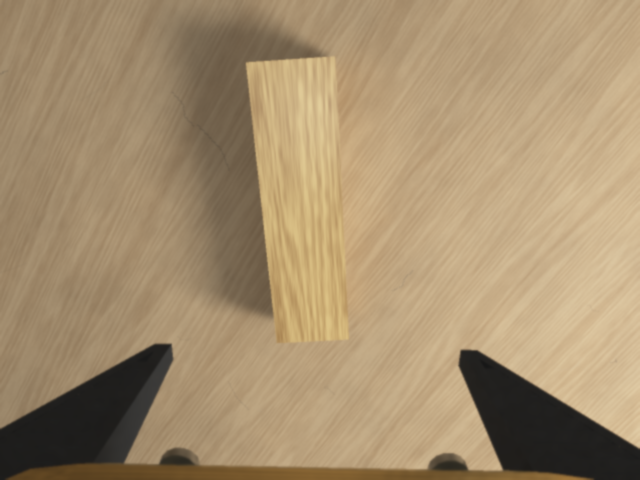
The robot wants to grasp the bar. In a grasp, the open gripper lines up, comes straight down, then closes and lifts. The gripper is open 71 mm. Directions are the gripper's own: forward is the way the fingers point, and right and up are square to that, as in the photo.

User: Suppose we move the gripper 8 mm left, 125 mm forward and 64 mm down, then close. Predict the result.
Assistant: It's held firmly, and lifts cleanly.

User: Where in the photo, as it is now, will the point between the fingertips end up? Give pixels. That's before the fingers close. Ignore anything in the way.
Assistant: (302, 325)

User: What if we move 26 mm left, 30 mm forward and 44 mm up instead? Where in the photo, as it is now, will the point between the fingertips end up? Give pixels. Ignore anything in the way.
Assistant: (226, 155)

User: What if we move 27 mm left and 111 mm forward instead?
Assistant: (262, 221)

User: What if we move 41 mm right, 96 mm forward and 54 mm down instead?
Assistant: (400, 338)

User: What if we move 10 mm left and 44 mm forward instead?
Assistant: (288, 280)

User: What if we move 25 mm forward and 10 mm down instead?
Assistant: (316, 334)

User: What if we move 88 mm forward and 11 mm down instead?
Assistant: (318, 261)

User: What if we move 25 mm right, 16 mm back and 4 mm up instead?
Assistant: (435, 384)

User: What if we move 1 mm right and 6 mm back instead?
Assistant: (320, 370)
